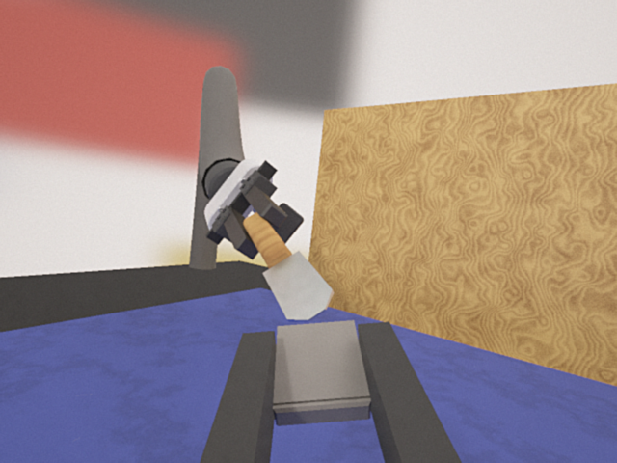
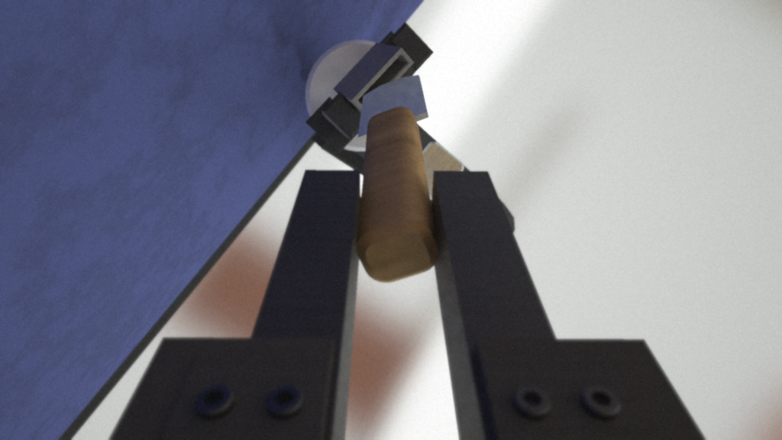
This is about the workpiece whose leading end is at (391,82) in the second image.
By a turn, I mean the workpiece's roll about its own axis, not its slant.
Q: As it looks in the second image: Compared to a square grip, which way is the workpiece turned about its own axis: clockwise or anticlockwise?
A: Anticlockwise

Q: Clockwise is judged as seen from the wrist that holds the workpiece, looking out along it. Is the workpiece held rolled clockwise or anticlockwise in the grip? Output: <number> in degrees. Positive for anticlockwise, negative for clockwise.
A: 22

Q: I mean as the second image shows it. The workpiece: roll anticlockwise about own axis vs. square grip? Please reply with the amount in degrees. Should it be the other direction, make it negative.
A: 22

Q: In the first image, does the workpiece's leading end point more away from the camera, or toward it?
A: Toward
